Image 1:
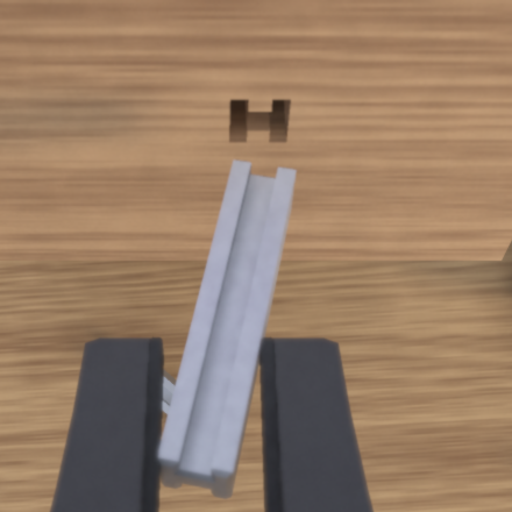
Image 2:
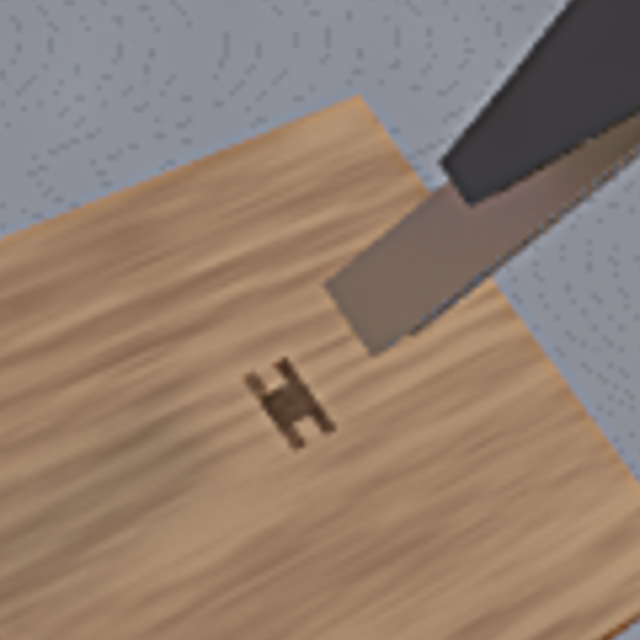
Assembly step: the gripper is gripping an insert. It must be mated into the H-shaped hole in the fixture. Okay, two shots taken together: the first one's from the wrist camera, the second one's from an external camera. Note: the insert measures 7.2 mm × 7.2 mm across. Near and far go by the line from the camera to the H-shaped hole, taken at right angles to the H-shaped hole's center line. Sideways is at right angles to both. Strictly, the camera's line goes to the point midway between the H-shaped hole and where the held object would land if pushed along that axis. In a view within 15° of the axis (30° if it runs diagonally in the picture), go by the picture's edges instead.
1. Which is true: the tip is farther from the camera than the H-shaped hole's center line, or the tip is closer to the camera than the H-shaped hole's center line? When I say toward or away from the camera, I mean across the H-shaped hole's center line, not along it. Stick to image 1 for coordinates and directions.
closer
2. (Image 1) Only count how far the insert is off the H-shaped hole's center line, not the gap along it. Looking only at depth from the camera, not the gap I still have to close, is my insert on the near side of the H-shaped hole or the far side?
It's on the near side.
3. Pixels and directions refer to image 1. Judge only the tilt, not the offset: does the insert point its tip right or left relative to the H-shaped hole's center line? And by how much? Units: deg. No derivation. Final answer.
right, 12°
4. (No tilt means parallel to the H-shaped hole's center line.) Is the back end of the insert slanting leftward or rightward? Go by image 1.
It slants leftward.
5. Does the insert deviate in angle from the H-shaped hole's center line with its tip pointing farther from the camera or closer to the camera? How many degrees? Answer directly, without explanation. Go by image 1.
closer, 1°
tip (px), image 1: (263, 182)
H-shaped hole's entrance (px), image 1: (259, 121)
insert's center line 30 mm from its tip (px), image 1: (210, 413)
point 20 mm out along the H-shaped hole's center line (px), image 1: (264, 250)
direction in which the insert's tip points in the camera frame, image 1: [0.21, -0.86, 0.47]
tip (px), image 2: (371, 309)
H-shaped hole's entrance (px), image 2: (290, 404)
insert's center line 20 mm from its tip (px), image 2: (518, 189)
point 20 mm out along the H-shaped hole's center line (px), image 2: (454, 267)
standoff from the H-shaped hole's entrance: 11.4 mm
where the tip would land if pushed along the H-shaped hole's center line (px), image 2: (278, 386)
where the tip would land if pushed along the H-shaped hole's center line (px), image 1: (261, 111)
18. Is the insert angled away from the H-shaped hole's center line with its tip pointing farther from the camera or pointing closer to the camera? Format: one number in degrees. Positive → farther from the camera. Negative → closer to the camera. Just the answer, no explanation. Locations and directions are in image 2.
+12
